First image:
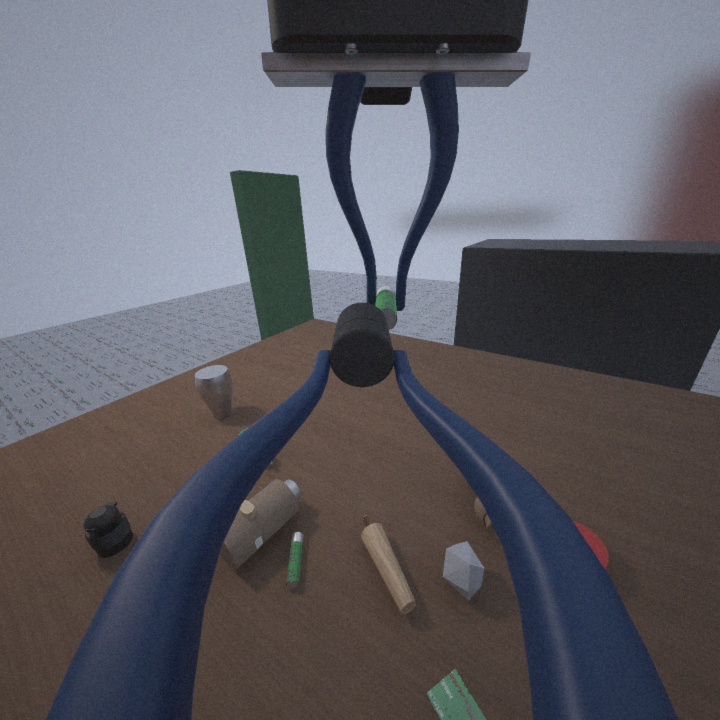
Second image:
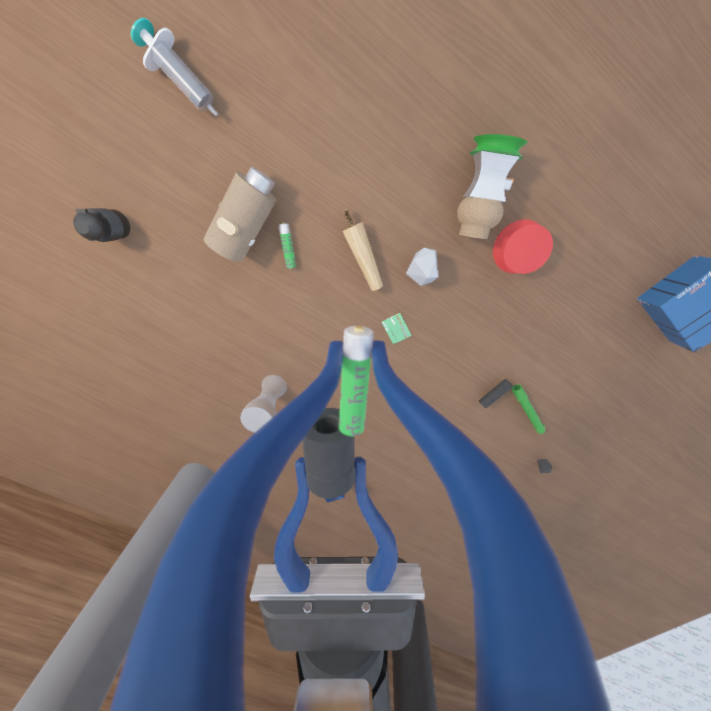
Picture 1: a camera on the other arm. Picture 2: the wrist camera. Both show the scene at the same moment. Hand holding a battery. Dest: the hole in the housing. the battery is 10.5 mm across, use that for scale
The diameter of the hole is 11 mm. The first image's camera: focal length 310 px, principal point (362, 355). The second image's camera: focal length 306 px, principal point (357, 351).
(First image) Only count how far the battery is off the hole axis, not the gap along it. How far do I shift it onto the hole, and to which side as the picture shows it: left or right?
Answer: 11 mm to the left

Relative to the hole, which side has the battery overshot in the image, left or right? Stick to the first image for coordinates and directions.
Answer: Right

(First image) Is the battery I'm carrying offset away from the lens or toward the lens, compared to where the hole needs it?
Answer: It's offset toward the lens.

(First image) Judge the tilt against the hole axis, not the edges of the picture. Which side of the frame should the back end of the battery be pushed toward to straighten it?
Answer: Left

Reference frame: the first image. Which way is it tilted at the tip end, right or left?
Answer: left

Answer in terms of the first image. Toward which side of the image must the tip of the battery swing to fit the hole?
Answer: Right
